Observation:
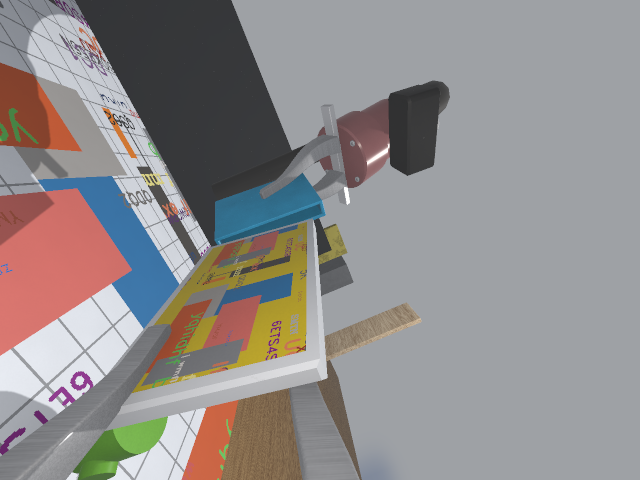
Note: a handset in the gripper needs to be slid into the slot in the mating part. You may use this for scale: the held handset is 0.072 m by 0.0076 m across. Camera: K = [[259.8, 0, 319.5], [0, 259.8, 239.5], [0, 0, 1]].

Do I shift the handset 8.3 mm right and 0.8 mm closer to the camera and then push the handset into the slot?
No. Swing the handset's rear end 13° right and 14° farther from the camera, pivoting on its tip. Then make that move, and slide it straight in.
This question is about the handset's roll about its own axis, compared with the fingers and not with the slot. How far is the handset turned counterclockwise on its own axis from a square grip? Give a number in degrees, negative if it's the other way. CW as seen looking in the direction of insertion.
+15
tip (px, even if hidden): [262, 237]
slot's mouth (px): [272, 227]
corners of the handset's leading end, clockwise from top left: [213, 247], [311, 220], [313, 226], [216, 253]
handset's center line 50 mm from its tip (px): [246, 277]
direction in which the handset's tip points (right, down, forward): [-0.04, -0.40, 0.91]
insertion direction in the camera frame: [-0.30, -0.56, 0.77]
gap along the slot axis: 7.7 mm
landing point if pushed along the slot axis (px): [261, 231]
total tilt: 19°
